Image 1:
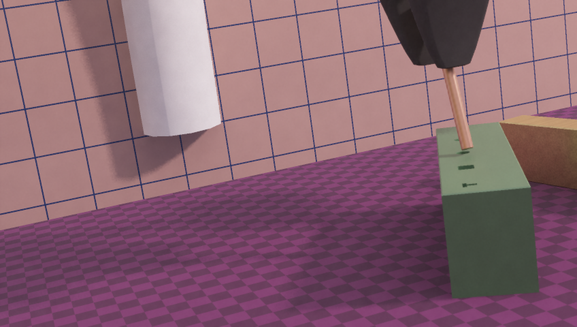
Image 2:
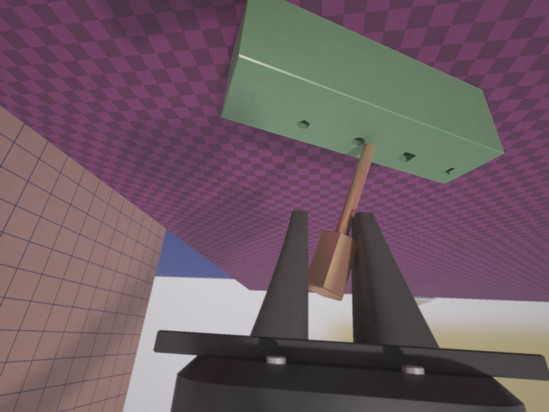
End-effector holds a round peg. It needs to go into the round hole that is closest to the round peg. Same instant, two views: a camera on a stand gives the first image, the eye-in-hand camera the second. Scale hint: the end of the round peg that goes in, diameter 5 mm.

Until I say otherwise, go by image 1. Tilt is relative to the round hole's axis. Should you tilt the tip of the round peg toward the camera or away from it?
away

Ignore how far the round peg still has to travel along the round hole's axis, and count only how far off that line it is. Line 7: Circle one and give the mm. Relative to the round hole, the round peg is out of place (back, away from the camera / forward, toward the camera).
Forward, toward the camera, 4.3 mm

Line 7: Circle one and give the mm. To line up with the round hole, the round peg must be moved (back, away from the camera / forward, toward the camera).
Back, away from the camera, 4.3 mm
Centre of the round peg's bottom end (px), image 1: (467, 149)
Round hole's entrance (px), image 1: (462, 152)
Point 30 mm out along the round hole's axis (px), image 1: (455, 81)
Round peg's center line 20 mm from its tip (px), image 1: (456, 102)
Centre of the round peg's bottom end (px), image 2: (369, 146)
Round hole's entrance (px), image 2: (357, 142)
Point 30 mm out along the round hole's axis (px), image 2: (363, 204)
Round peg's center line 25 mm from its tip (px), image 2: (354, 194)
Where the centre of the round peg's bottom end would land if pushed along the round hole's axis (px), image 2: (369, 142)
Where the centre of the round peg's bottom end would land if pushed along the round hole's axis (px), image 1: (468, 154)

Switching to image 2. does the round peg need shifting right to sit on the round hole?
no

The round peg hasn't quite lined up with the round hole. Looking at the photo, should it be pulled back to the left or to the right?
It should be pulled back to the left.
